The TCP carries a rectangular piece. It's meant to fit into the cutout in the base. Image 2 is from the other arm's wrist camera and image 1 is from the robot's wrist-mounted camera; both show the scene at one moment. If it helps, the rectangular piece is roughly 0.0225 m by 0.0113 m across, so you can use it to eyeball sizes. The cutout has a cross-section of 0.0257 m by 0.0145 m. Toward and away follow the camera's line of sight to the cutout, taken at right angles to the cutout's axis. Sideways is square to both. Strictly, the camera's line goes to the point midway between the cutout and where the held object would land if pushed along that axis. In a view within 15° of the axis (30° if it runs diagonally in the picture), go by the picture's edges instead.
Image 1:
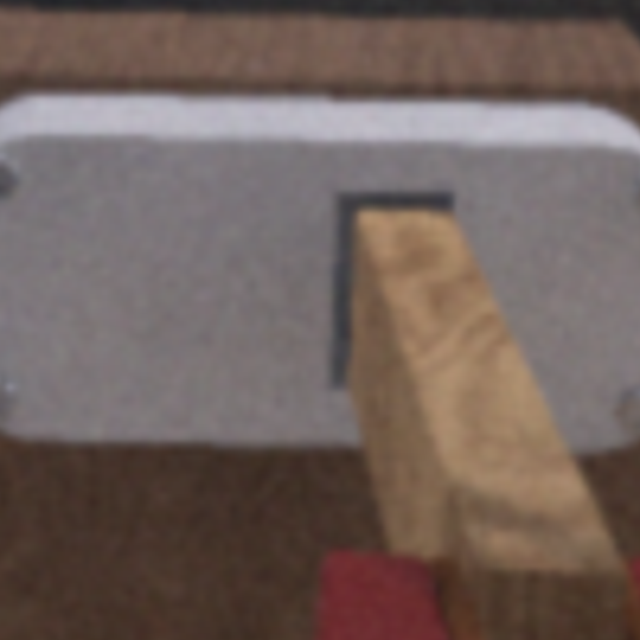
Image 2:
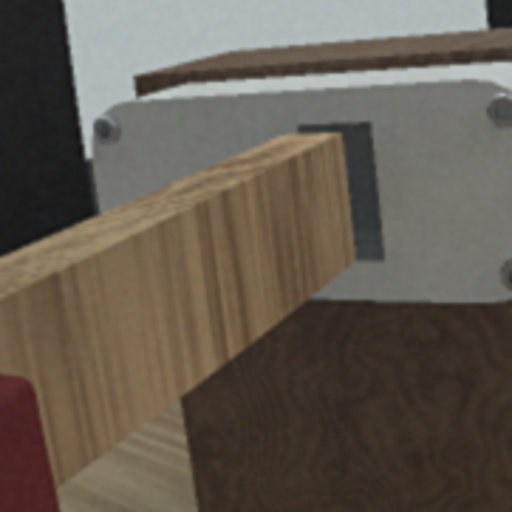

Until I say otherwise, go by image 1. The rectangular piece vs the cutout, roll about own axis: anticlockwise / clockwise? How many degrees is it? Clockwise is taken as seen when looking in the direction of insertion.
0 deg
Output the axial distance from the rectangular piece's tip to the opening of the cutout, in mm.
9.6 mm
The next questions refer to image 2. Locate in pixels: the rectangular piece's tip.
(318, 198)
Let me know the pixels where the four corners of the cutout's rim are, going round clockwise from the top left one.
(296, 125), (371, 121), (385, 262), (312, 261)
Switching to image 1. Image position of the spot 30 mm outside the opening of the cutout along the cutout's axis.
(418, 369)
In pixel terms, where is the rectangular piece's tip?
(400, 303)
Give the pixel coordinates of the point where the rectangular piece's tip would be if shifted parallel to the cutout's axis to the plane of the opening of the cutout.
(392, 280)
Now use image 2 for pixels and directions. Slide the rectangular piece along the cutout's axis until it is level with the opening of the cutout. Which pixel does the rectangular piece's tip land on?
(340, 185)
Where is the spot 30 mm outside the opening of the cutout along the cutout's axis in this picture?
(266, 239)
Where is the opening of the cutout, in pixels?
(341, 193)
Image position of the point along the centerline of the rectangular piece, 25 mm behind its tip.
(251, 238)
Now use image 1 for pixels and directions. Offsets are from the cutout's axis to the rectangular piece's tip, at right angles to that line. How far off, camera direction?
1.4 mm too close to the camera.
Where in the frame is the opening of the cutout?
(391, 292)
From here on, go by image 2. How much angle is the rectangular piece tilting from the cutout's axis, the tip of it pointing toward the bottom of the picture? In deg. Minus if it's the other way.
0
